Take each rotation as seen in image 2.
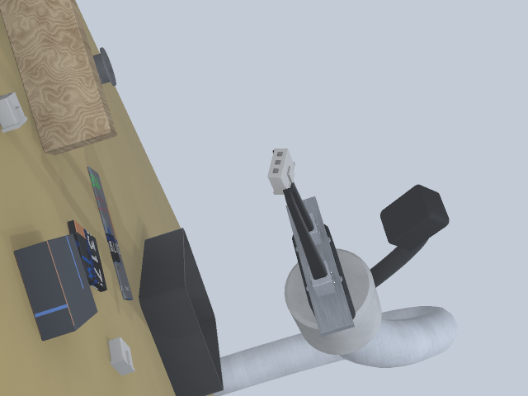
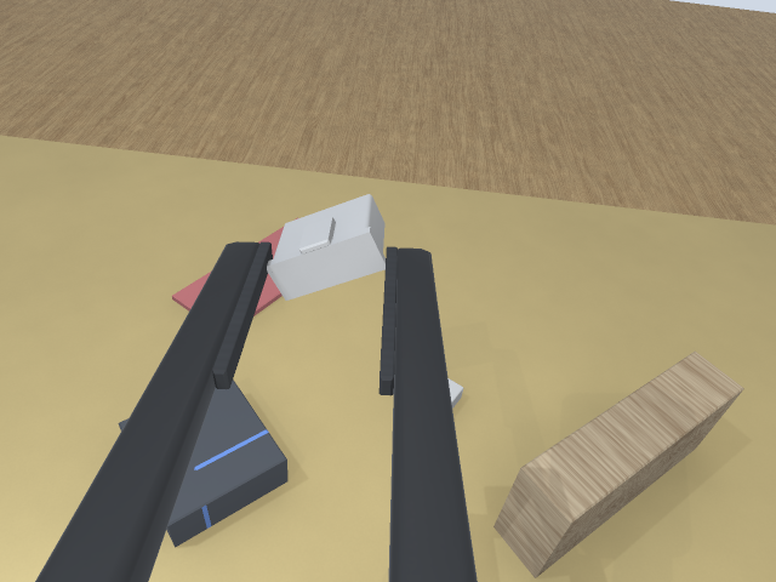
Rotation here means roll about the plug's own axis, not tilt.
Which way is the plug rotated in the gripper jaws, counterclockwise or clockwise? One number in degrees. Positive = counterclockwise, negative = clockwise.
24
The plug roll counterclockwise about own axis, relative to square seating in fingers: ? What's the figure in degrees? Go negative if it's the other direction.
24
